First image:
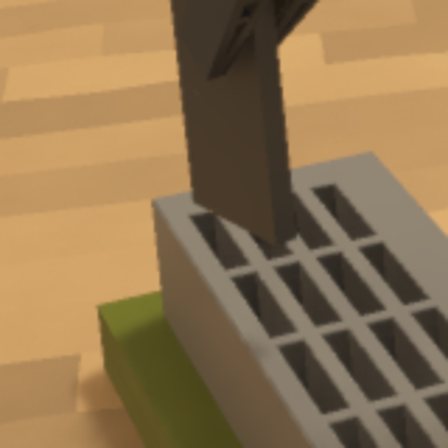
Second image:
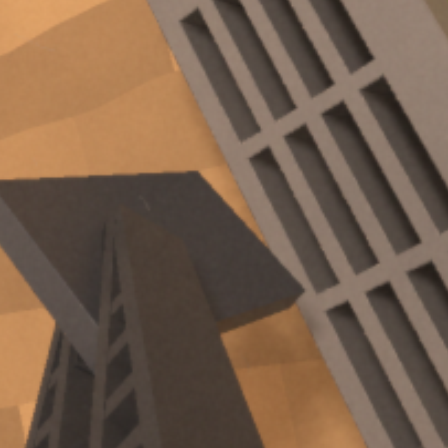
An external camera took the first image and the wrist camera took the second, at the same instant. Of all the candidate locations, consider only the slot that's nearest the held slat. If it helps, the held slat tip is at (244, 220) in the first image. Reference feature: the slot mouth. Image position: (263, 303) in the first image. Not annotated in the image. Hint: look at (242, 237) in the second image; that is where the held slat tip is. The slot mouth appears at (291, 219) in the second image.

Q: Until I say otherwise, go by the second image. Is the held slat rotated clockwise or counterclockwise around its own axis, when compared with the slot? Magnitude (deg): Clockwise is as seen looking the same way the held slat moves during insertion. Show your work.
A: Across its leading end, its midline runs from (190, 179) to (297, 299)
Matched to the slot, that would run from (207, 165) to (279, 313)
So it's rolled about 17° counterclockwise
=> Counterclockwise, 17°

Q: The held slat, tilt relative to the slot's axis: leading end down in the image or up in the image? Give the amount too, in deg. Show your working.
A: Leading end at (242, 237)
50 mm back along its center line: (89, 266)
If it were straight, that would be at (91, 264)
The difference has a component of 1.5 px down in the image
At about 6.77 px/mm, that's 1.5 / 6.77 = 0.2 mm
Its tail end leans asin(0.2 / 50) = 0° that way
=> 0°

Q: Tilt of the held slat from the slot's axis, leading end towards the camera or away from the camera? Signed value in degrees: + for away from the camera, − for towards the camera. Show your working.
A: If it were straight, the held slat would be seen about 27° from end-on
It's seen about 28° from end-on
Its tail end leans 28 - 27 = 1° away from the camera, so its leading end points towards the camera
=> -1

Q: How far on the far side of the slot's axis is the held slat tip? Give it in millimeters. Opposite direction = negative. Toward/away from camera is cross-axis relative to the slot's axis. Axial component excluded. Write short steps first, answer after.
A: The second image: leading end at (242, 237), slot at (291, 219)
The first image: leading end at (244, 220), slot at (263, 303)
Let g be the gap along the axis, d the offset away from the second image's camera, and s the offset downward in the second image
s ≈ 2.0 mm
In the second image it looks 10.2 mm out along the axis: 0.4 g + 0.92 d - 0.01 s = 10.2
In the first image it looks 17.7 mm out along the axis: 0.9 g + 0.03 d - 0.43 s = 17.7
Solving: g = 20.5 mm, d = 2.2 mm
=> +2.2
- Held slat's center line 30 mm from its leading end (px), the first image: (230, 89)
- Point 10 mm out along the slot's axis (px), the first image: (259, 260)
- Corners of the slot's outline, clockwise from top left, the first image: (229, 276), (255, 270), (297, 331), (271, 337)
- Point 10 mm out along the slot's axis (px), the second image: (272, 222)
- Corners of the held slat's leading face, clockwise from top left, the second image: (198, 170), (306, 290), (289, 308), (183, 188)
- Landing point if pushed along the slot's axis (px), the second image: (284, 229)
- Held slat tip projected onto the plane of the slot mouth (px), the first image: (252, 308)
